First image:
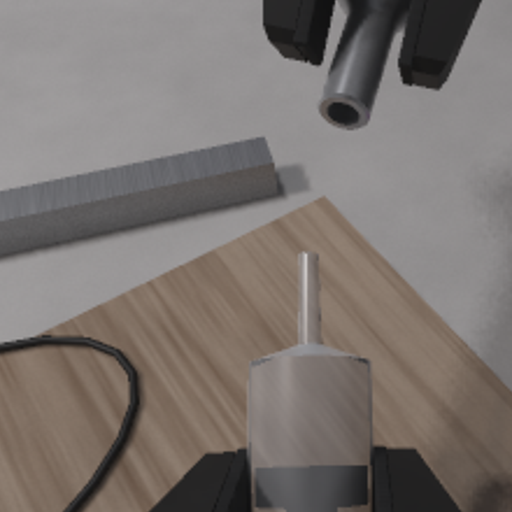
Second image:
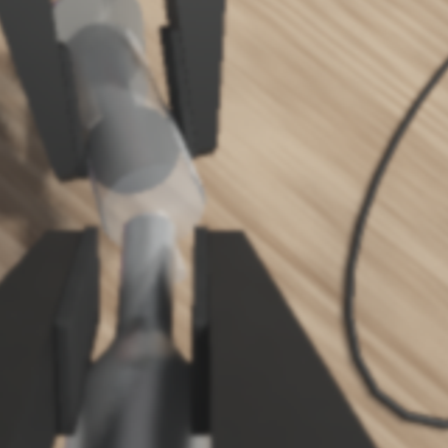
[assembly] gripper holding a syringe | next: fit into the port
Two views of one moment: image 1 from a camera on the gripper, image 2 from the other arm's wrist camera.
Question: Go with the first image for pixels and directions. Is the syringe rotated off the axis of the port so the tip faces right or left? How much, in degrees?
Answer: Left, 17°

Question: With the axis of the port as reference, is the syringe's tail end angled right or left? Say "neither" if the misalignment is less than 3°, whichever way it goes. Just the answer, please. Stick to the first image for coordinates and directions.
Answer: Right

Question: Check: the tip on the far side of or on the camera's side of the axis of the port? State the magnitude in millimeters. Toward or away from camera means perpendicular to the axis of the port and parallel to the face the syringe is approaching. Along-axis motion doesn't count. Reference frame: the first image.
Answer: Far side, 26.9 mm

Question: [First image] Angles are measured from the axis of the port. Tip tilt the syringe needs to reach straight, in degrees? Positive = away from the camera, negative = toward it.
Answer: +11°

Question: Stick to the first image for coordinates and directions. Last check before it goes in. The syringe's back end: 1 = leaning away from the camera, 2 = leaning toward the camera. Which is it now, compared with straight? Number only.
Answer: 1

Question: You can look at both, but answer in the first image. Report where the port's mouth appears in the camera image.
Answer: (343,114)

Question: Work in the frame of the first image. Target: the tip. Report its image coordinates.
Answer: (308,254)

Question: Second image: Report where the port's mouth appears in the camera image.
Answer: (149,227)

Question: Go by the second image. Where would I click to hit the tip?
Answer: (177,275)

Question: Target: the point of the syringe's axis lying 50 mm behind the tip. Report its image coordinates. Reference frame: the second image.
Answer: (122,120)

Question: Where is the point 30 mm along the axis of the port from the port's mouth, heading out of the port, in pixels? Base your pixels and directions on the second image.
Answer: (157,81)

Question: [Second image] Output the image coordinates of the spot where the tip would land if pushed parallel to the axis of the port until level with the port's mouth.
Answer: (176,325)

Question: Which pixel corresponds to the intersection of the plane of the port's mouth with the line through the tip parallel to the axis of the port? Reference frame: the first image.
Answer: (323,208)

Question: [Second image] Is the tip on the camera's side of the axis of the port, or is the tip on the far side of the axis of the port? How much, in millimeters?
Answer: Far side, 26.5 mm

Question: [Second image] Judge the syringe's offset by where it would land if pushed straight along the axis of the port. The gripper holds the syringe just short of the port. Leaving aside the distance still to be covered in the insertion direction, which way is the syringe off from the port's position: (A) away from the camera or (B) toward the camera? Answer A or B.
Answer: A

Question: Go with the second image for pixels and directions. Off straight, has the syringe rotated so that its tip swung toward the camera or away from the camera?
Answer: Toward the camera

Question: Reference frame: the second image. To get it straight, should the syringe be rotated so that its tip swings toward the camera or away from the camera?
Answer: Away from the camera
